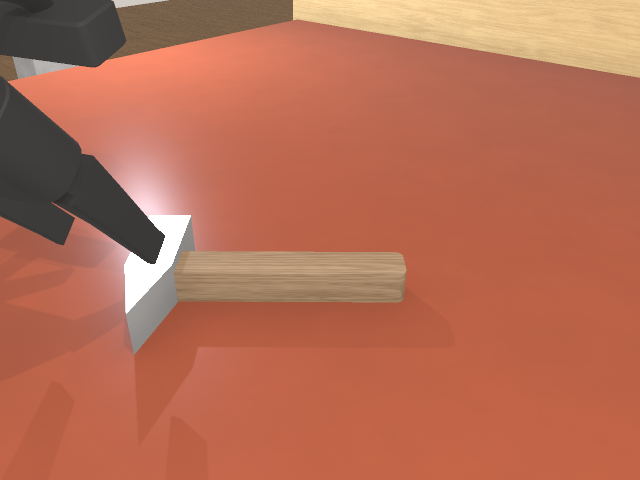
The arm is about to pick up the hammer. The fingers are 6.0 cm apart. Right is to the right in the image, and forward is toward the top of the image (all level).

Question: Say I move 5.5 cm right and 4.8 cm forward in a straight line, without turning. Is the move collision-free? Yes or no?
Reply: Yes
